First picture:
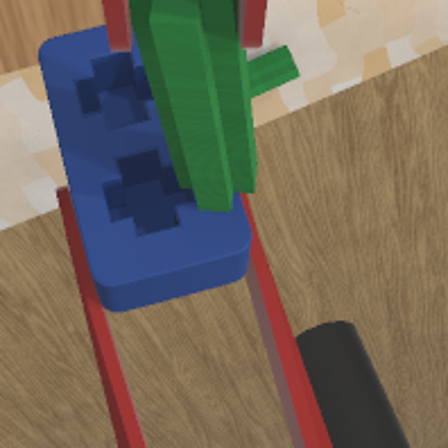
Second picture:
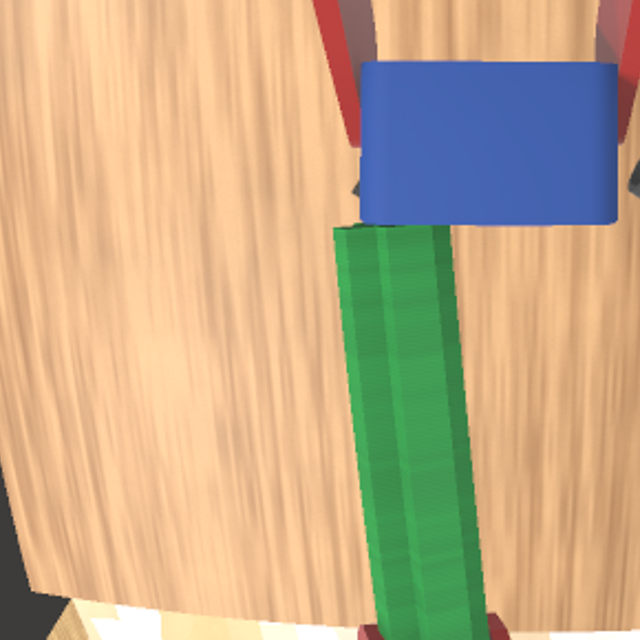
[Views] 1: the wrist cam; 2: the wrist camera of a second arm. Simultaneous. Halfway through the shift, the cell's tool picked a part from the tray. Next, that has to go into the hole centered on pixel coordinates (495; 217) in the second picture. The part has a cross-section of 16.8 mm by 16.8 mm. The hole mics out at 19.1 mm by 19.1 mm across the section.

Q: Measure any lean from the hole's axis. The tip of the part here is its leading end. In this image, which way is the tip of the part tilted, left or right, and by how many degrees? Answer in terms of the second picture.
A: Left, 5 degrees
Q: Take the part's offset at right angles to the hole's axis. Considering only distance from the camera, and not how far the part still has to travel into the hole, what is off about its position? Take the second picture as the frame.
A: It is too close to the camera
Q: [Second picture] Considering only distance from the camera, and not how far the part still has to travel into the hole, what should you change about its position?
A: Move it farther from the camera
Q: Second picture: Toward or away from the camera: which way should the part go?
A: Away from the camera
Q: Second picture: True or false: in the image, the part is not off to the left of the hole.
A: False
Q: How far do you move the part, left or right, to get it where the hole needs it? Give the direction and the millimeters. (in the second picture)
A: 16.3 mm right
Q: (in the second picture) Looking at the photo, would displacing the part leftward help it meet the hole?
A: No
